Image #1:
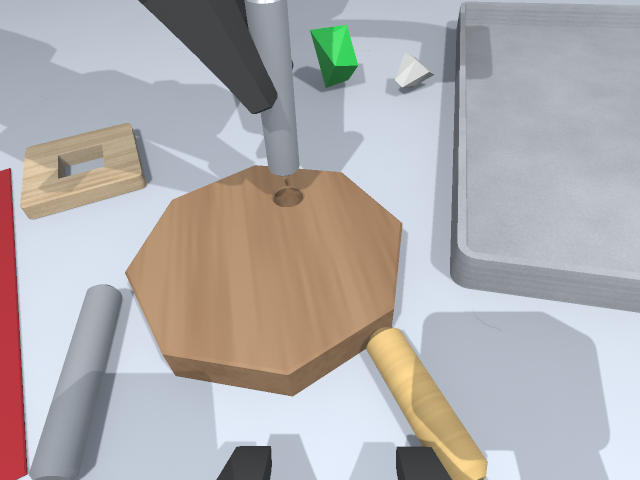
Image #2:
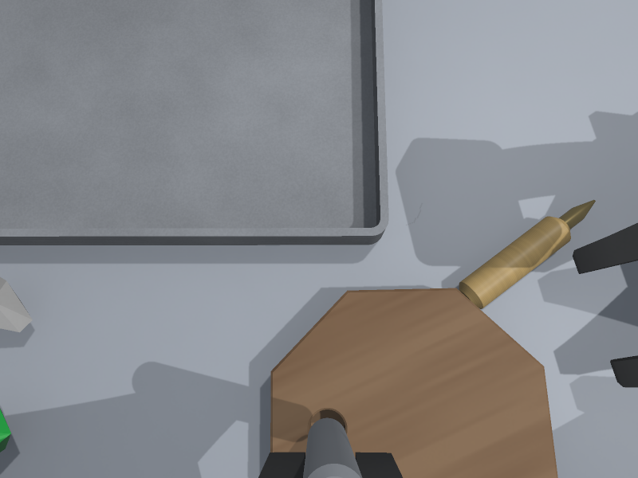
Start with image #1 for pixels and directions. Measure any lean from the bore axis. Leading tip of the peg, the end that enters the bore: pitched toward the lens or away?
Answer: Away
